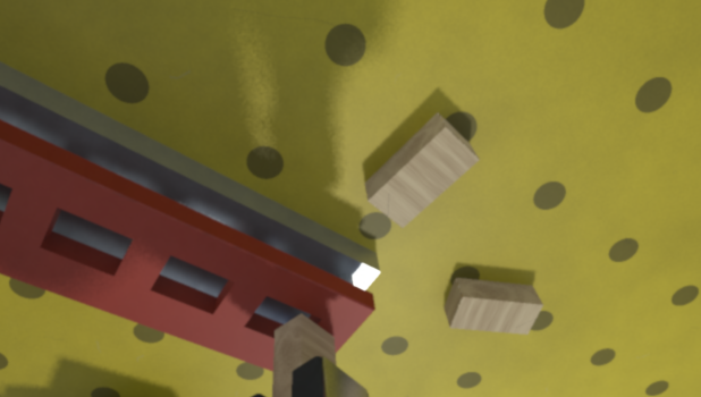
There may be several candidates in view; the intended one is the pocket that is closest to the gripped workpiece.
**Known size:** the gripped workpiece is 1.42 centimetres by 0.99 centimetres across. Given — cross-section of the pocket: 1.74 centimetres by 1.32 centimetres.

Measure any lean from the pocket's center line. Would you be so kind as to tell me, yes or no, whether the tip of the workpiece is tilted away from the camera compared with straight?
No
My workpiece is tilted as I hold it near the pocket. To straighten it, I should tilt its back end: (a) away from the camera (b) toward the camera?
b
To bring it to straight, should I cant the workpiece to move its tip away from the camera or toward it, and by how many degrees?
Tip away from the camera, 4°
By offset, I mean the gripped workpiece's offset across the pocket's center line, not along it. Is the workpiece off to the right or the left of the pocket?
It's off to the right.
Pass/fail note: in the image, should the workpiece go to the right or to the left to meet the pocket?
To the left
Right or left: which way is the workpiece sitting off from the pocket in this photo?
right
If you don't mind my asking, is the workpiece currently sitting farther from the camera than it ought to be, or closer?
farther
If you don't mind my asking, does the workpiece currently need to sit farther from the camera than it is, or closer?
closer
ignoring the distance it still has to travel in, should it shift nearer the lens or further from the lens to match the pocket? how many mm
nearer the lens, 3.4 mm
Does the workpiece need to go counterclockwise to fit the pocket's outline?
Yes
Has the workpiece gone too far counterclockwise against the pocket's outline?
No
